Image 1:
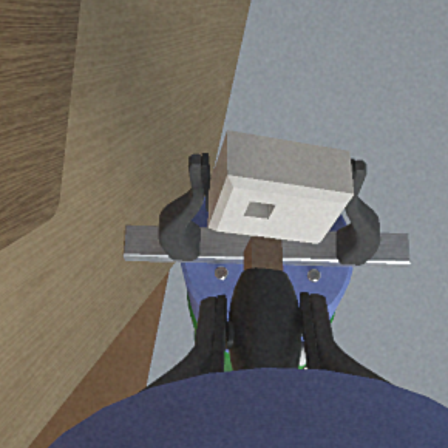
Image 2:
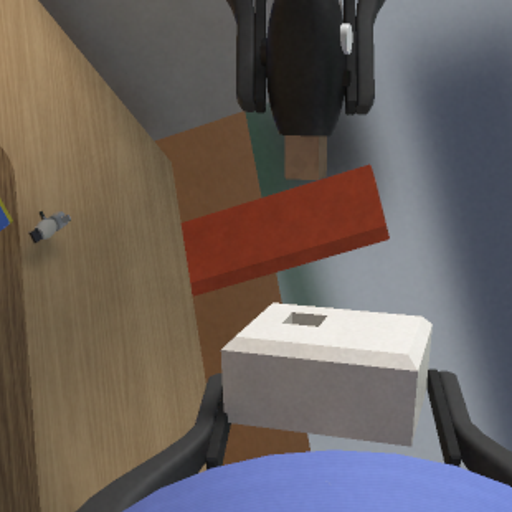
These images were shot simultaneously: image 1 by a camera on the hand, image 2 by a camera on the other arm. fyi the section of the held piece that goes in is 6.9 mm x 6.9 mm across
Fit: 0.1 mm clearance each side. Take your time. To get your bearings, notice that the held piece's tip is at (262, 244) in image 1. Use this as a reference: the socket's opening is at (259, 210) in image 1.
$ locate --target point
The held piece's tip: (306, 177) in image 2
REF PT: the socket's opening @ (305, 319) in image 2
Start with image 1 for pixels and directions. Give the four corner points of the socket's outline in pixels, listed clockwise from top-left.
(249, 201), (276, 204), (268, 219), (243, 215)
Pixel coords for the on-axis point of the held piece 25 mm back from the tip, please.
(265, 350)
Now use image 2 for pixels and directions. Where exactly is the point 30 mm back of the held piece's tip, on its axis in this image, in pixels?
(306, 7)
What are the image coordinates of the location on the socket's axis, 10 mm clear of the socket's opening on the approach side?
(305, 266)
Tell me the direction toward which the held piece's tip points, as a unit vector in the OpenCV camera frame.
[-0.02, 0.91, 0.41]
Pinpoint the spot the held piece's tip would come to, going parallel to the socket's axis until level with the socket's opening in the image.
(305, 288)
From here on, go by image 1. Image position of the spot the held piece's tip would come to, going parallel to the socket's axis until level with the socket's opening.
(259, 159)
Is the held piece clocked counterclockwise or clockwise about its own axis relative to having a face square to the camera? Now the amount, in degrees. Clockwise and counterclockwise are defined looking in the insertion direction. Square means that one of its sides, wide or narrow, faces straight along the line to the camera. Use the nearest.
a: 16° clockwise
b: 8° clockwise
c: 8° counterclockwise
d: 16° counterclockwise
a
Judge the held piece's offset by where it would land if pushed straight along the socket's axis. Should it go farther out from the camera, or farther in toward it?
Farther out from the camera, 21.5 mm.
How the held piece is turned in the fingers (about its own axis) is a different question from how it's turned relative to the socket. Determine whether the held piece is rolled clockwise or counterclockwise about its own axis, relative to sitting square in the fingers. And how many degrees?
clockwise, 16°
